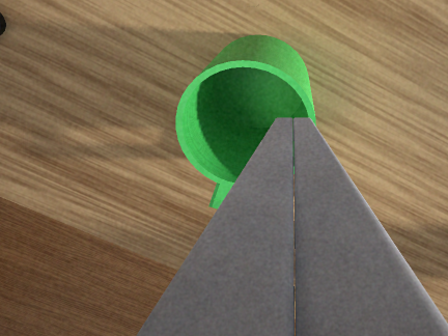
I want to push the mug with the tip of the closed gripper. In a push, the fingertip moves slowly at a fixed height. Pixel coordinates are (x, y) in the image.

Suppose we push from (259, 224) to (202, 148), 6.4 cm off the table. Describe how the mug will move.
It slides, and turns clockwise by about 40° (seen from above).
